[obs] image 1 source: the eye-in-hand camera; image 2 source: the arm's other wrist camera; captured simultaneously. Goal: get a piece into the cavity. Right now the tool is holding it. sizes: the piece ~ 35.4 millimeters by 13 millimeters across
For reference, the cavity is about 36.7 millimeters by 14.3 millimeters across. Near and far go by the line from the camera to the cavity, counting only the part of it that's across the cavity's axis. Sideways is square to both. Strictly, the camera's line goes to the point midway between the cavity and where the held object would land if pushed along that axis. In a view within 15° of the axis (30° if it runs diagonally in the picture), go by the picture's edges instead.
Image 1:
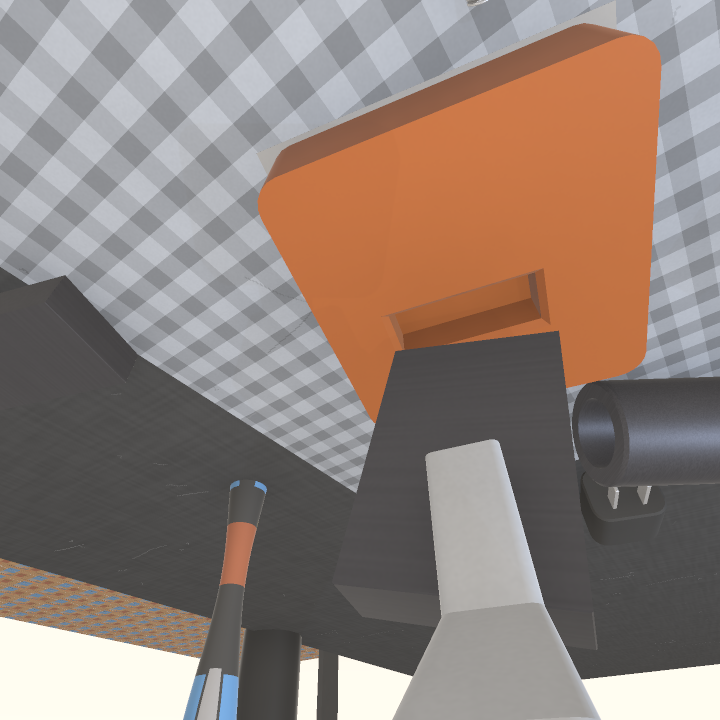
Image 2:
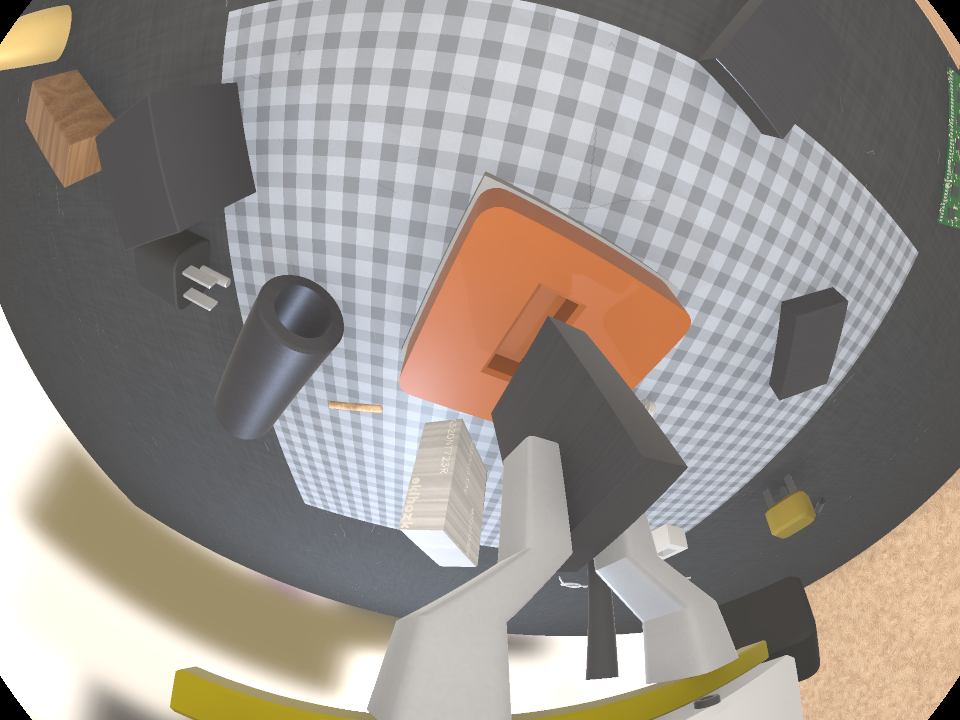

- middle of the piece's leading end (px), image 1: (477, 362)
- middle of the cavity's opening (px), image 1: (466, 321)
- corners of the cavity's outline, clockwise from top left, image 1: (388, 320), (537, 275), (543, 322), (405, 359)
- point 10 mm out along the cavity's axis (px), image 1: (473, 345)
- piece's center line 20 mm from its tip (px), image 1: (471, 431)
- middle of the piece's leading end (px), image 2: (536, 374)
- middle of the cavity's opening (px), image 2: (530, 340)
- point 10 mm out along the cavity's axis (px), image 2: (534, 360)
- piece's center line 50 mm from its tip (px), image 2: (598, 512)
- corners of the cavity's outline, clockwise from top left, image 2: (541, 288), (580, 307), (521, 383), (486, 370)
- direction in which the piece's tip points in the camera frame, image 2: [-0.12, -0.50, 0.86]
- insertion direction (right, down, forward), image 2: [0.01, -0.66, 0.75]
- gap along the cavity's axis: 16.0 mm
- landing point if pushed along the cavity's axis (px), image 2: (531, 340)
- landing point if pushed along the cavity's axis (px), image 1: (465, 320)
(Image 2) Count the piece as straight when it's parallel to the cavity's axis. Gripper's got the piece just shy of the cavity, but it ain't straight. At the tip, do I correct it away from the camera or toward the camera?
Toward
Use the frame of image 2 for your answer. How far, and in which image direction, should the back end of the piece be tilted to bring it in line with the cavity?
10° to the left
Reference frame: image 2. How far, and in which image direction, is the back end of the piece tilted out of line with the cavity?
10° to the right
